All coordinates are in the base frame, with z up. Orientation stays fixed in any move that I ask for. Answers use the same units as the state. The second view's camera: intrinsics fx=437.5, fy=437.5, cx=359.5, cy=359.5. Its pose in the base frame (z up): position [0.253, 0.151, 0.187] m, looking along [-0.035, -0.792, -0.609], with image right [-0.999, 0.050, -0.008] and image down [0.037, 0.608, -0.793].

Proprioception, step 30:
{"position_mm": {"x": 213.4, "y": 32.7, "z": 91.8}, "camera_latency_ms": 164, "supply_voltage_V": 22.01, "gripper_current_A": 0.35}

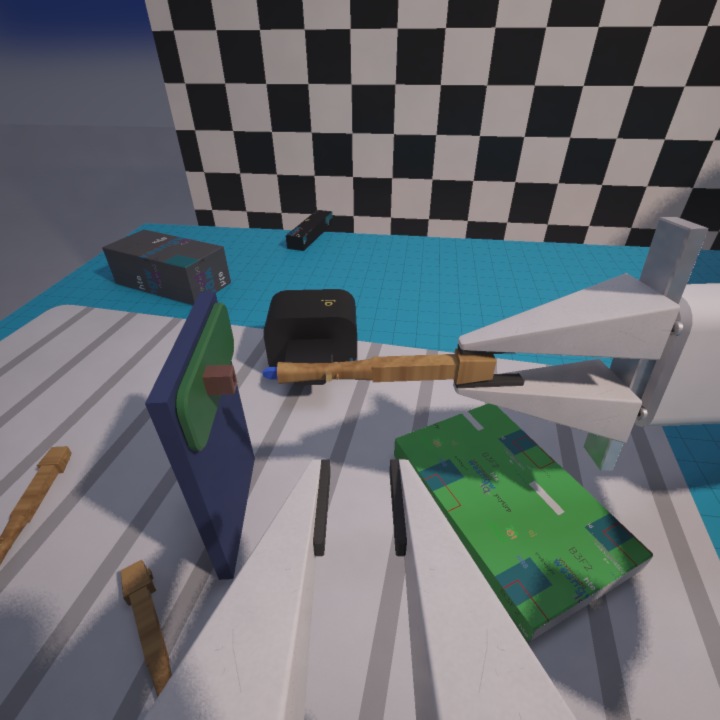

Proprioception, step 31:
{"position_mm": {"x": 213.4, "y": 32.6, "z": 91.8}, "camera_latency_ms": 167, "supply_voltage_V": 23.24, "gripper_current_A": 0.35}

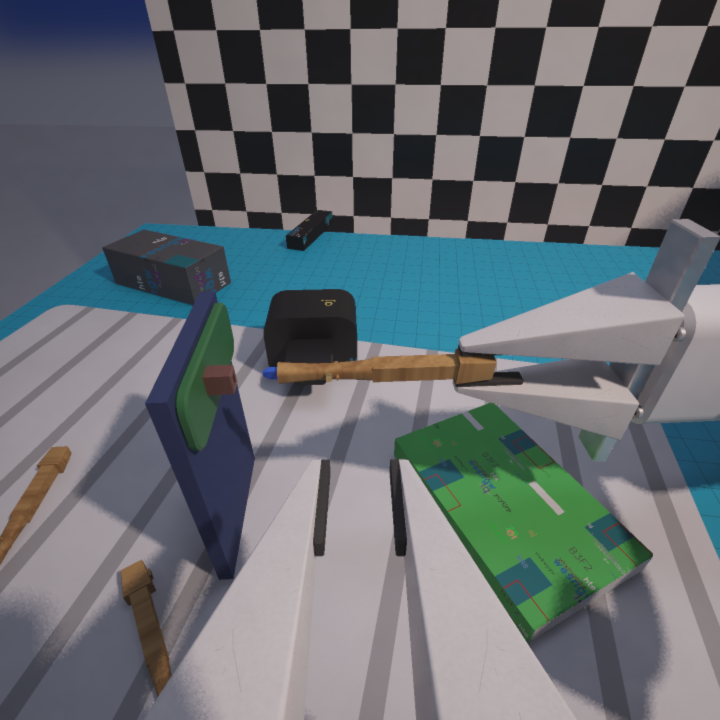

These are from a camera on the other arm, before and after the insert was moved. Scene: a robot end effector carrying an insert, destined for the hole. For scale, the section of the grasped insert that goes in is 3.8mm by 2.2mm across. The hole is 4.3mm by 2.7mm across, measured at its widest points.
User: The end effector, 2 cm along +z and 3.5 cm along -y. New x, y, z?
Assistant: {"x": 213.4, "y": -2.4, "z": 111.8}

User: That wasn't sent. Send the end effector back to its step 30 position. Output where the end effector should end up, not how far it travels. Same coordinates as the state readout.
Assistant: {"x": 213.4, "y": 32.7, "z": 91.8}
